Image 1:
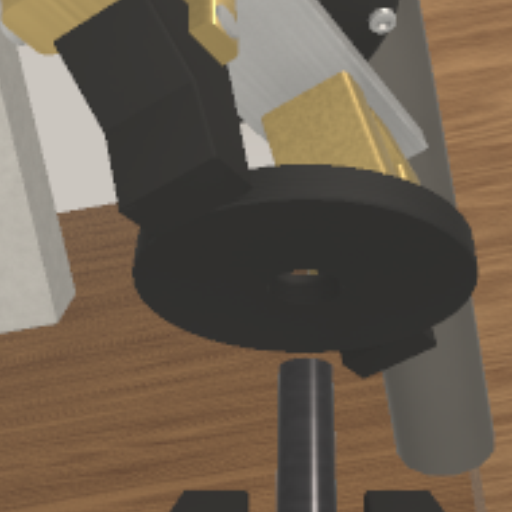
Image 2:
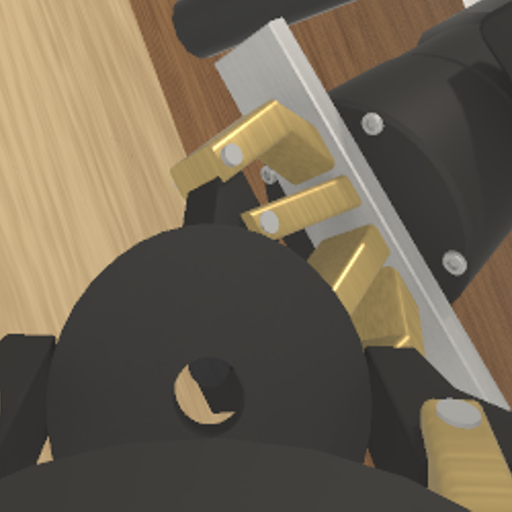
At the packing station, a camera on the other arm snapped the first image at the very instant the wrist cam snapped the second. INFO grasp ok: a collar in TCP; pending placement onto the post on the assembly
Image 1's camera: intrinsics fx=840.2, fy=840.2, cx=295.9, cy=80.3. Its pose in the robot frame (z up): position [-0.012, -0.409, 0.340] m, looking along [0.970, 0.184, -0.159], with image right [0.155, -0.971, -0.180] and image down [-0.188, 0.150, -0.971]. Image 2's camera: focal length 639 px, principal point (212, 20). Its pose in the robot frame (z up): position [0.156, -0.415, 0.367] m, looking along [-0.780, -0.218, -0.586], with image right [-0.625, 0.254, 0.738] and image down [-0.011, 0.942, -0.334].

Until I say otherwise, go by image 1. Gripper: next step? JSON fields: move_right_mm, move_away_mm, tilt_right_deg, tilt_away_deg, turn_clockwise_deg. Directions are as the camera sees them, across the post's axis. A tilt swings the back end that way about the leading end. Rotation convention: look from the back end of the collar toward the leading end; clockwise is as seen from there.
{"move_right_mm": 0.0, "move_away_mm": 0.0, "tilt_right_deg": 0, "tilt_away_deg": 0, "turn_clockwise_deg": 0}
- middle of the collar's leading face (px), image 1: (305, 288)
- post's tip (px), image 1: (305, 368)
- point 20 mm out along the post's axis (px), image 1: (304, 219)
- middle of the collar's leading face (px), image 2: (209, 385)
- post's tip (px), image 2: (209, 364)
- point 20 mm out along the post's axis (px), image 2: (209, 411)
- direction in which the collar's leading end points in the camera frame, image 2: [0.00, 0.23, 0.97]
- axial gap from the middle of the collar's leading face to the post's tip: 10 mm
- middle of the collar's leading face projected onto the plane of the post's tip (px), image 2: (209, 364)
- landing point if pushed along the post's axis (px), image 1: (305, 368)
